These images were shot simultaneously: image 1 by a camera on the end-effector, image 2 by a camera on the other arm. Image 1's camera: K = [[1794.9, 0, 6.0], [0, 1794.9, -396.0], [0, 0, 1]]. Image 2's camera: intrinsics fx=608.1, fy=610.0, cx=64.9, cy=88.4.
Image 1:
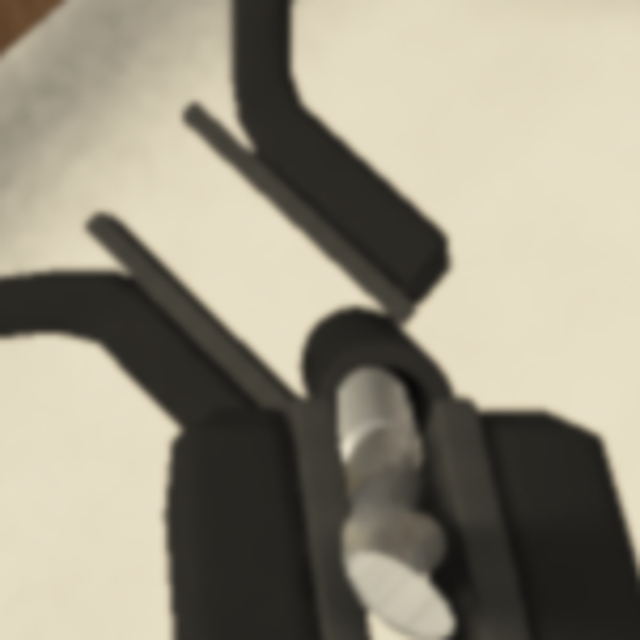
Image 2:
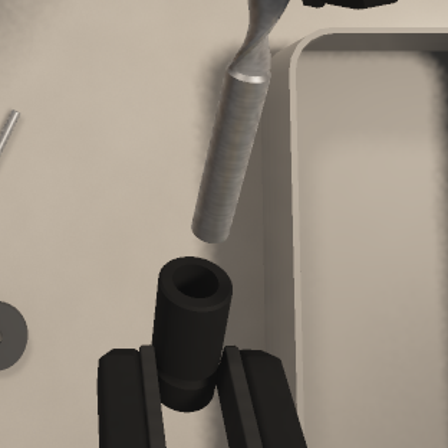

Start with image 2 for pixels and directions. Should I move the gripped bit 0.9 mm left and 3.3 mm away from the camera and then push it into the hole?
No. Swing the gripped bit's tail end 4 deg left and 3 deg away from the camera, pivoting on its leading end. Then make that move, and push it straight in.

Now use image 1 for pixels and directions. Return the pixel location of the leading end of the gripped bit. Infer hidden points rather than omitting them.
(372, 403)

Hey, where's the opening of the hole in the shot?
(389, 411)

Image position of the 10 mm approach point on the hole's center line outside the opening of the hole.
(405, 435)

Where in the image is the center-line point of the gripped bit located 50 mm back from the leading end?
(396, 567)

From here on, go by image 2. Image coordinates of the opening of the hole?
(195, 280)

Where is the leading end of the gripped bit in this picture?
(209, 232)

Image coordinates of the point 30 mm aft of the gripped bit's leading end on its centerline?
(260, 23)

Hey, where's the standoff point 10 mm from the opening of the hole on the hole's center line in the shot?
(203, 226)

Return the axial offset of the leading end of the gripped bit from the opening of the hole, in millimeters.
12.0 mm

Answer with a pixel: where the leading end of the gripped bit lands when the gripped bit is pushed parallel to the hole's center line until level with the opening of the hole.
(199, 299)

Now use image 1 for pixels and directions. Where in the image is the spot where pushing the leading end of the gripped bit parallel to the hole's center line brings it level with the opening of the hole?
(355, 377)

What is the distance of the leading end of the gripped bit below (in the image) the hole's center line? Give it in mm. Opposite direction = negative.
-2.4

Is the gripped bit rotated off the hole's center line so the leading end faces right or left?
right

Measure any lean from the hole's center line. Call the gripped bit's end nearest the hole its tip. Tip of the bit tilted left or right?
Right
